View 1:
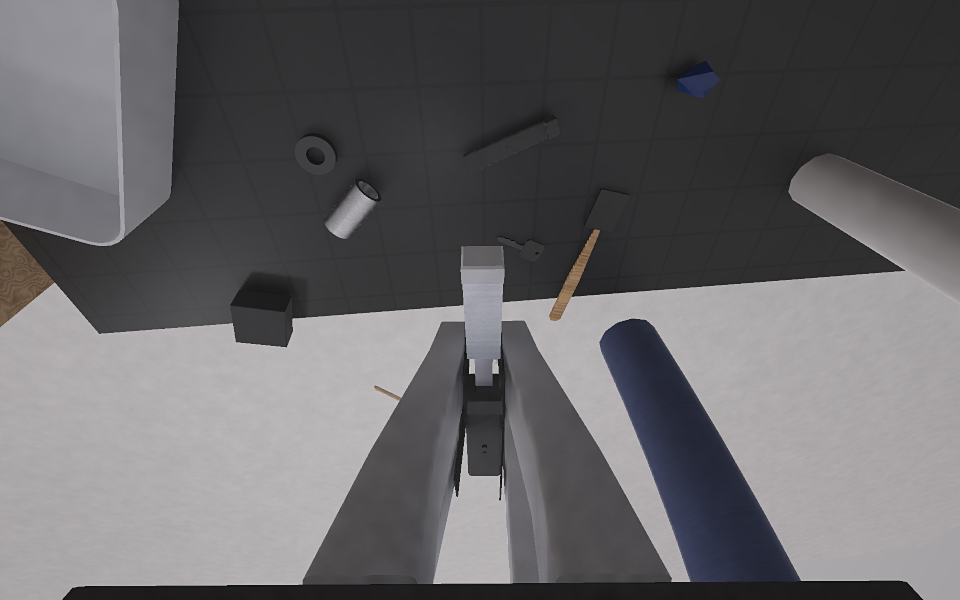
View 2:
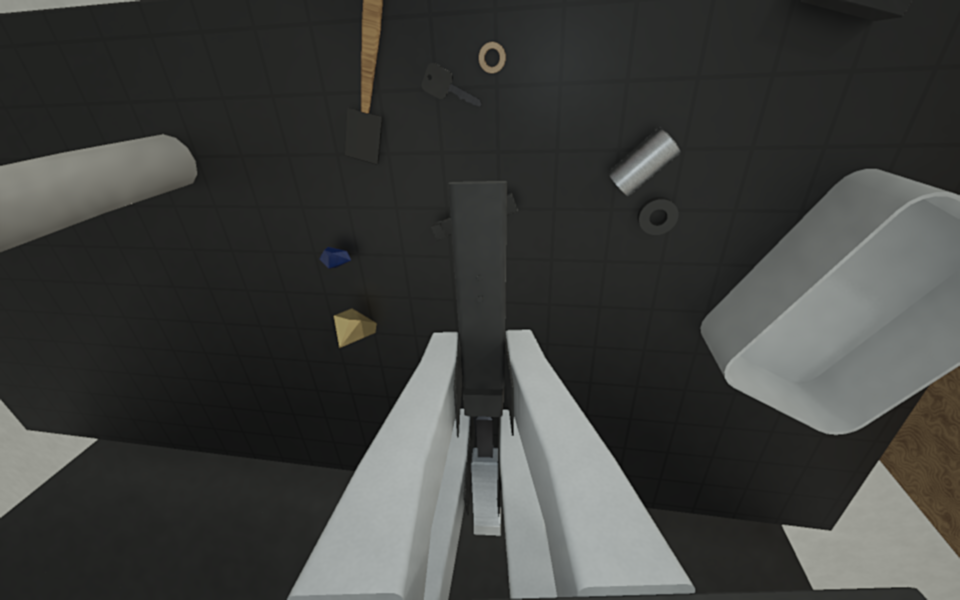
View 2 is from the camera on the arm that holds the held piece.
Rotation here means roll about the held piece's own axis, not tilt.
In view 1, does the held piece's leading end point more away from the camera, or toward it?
toward
